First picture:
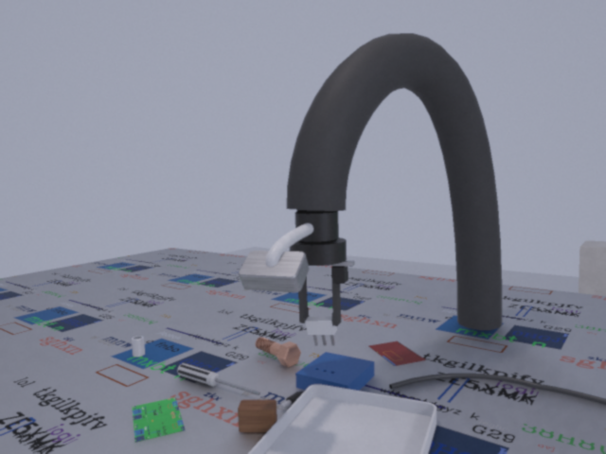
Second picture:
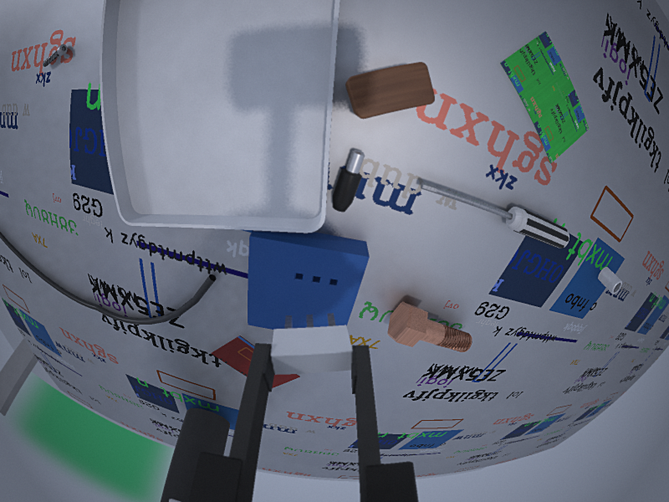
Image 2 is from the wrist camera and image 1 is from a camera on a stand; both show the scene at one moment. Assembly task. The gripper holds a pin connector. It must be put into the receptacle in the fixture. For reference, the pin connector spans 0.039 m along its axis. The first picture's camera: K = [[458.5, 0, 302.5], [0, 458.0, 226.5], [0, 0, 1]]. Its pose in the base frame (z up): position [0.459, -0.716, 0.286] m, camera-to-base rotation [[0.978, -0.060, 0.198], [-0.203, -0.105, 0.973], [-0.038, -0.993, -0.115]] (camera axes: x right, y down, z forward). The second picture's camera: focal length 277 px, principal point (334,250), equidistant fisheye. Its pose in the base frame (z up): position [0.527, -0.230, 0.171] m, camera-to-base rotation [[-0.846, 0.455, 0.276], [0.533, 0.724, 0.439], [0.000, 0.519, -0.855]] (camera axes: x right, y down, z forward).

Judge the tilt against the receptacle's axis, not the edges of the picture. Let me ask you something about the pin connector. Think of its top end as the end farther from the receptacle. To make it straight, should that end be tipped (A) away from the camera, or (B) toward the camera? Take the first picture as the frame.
A
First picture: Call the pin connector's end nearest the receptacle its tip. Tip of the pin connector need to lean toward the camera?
Yes
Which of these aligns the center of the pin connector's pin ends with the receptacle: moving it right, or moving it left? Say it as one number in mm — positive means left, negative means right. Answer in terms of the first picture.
2
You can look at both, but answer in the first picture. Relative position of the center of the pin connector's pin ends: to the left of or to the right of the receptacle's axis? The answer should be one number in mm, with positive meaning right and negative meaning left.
2
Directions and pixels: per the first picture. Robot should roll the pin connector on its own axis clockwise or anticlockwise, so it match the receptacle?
clockwise
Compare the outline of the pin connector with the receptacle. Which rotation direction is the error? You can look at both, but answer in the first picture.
Counterclockwise
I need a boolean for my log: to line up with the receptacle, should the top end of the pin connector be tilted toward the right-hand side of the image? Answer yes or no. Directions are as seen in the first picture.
yes
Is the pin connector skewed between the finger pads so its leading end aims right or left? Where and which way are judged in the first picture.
right
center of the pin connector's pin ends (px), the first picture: (325,344)
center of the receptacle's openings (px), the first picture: (324,370)
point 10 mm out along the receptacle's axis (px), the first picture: (324,363)
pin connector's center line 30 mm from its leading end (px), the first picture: (320,324)
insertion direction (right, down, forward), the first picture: [0.04, 0.99, 0.12]
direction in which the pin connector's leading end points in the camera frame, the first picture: [0.20, 0.95, 0.23]
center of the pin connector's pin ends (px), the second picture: (309,317)
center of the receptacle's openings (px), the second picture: (316,280)
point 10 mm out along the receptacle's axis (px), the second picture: (315,289)
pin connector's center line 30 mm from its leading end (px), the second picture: (311,351)
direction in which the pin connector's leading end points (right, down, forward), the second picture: [-0.11, -0.36, 0.93]
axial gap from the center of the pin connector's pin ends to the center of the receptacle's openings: 36 mm
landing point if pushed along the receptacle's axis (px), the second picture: (313,279)
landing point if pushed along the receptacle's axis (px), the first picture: (325,370)
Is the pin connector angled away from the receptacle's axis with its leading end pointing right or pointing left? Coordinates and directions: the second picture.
left
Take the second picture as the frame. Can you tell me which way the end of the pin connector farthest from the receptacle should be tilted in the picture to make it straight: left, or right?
Left
